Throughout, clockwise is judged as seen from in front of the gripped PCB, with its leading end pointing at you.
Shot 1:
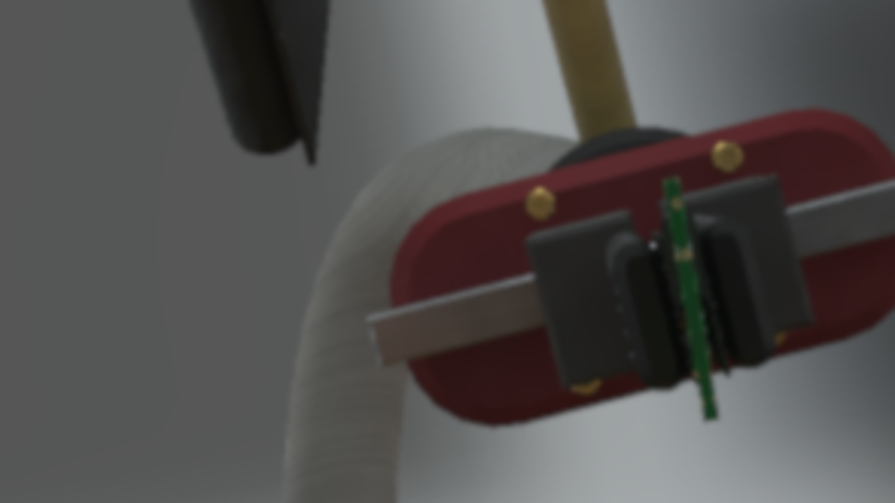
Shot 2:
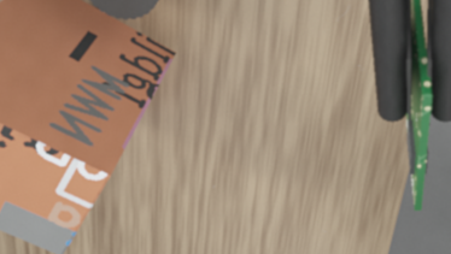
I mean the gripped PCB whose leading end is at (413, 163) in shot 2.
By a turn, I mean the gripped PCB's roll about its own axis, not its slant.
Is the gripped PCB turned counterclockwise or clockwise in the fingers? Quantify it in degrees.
clockwise, 5°
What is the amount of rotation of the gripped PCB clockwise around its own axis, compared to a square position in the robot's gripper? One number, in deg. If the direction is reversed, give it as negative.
5
